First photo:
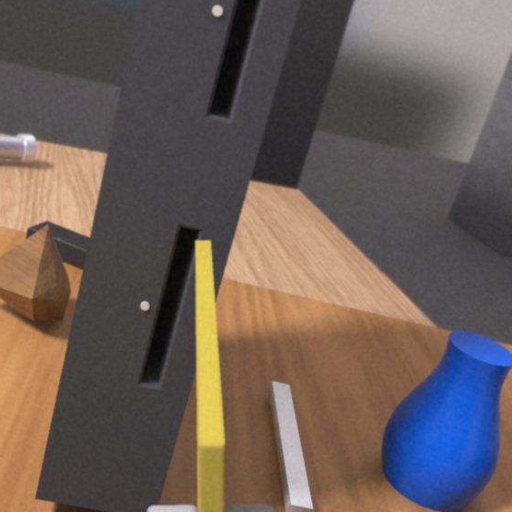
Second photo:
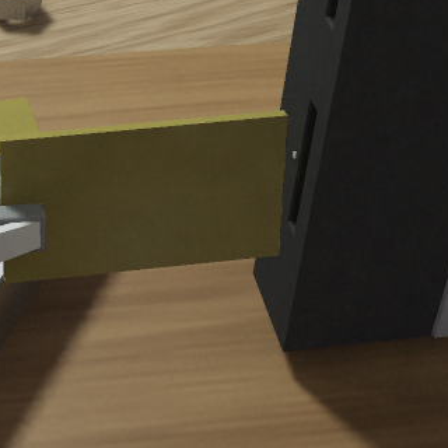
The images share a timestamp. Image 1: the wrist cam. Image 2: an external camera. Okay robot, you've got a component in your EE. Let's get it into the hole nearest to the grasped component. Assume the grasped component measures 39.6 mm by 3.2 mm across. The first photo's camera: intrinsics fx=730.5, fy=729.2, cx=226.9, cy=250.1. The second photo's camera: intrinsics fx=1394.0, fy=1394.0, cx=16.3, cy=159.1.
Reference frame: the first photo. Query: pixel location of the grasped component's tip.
(203, 324)

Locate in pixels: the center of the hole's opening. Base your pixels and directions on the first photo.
(169, 310)

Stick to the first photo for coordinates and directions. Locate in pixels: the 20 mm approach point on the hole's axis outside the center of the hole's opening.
(166, 353)

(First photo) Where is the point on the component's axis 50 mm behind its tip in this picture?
(208, 469)

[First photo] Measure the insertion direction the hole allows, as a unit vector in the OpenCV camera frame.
[-0.05, -0.36, 0.93]

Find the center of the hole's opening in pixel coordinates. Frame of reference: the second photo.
(301, 169)

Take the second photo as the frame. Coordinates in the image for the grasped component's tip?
(281, 184)

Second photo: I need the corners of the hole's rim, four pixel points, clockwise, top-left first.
(310, 101), (316, 112), (293, 232), (288, 221)

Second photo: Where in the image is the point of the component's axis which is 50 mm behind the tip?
(85, 203)

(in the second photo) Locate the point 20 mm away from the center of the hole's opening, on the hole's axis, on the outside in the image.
(225, 176)

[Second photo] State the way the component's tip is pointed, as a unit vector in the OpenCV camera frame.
[0.99, -0.09, 0.11]

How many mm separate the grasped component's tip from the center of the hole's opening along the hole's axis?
8 mm

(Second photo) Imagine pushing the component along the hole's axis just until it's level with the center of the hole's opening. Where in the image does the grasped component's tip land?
(311, 181)

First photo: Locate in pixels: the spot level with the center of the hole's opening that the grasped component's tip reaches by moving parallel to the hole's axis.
(202, 308)

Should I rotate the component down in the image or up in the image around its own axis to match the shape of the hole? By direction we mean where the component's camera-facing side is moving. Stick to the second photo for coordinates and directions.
down

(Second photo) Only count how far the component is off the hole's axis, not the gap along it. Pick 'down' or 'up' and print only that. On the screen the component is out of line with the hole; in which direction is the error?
down

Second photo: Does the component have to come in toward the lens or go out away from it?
out

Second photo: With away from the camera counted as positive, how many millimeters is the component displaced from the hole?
-7 mm
